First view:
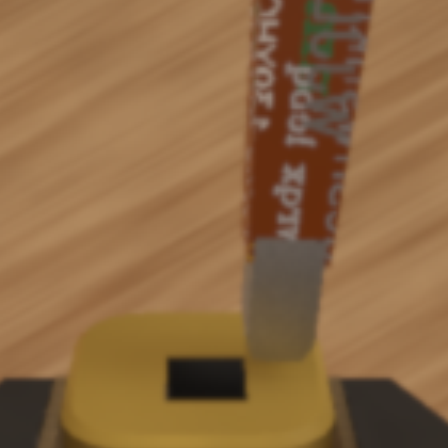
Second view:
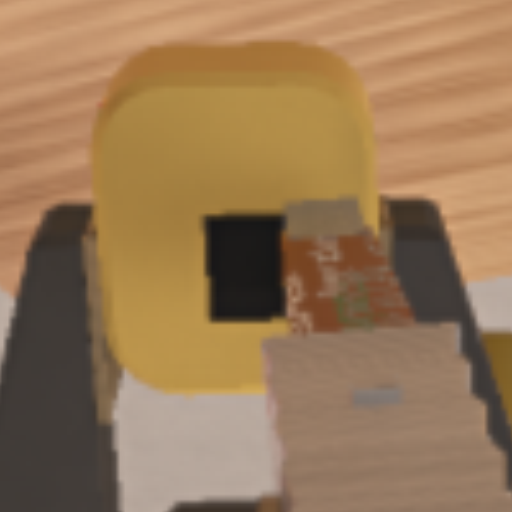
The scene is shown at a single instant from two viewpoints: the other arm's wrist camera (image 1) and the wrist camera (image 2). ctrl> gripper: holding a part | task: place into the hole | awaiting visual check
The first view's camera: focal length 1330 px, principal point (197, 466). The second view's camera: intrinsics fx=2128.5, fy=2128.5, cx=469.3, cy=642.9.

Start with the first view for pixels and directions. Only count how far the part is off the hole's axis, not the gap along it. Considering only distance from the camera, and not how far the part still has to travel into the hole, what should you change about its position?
Move it closer to the camera
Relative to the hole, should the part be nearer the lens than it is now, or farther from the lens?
Nearer
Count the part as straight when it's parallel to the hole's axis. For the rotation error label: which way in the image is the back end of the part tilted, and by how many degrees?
Right, 4°
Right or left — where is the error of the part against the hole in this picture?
Right
